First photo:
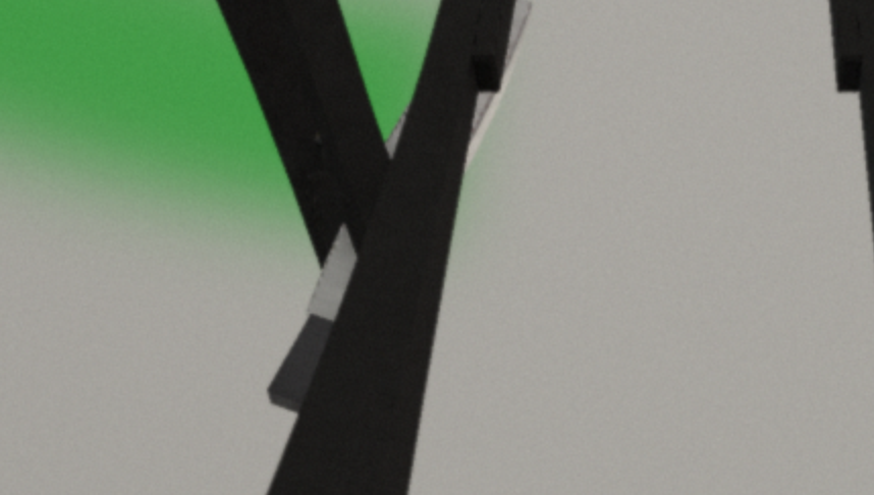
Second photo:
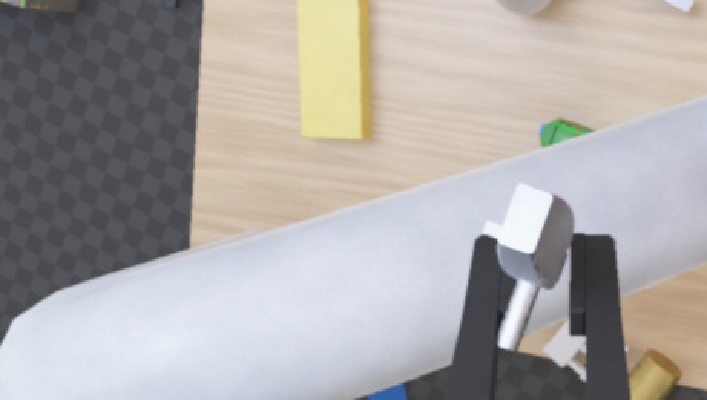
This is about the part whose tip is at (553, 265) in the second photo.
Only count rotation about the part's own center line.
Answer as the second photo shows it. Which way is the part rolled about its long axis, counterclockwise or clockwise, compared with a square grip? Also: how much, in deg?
19° clockwise
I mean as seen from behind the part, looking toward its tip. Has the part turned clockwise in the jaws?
Yes
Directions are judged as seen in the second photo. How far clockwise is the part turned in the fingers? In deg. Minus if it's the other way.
19
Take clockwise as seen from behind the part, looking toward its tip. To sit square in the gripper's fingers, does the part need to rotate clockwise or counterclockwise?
Counterclockwise
